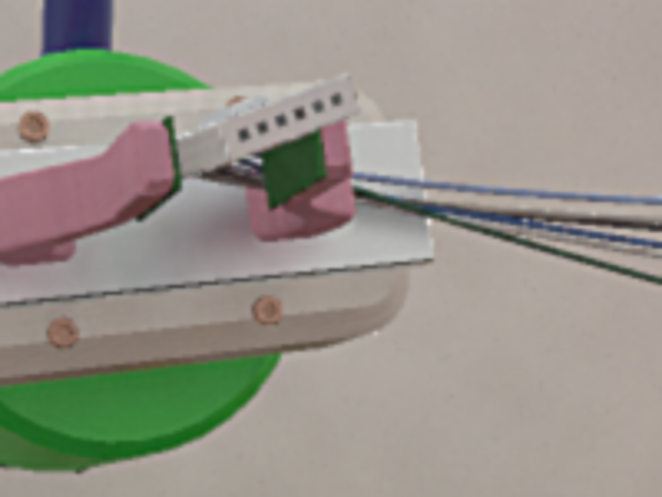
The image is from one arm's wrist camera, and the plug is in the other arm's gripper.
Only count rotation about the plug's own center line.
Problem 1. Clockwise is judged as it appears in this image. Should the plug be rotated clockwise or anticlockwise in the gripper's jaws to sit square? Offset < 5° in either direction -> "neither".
Clockwise
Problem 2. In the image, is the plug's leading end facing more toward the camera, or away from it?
Toward
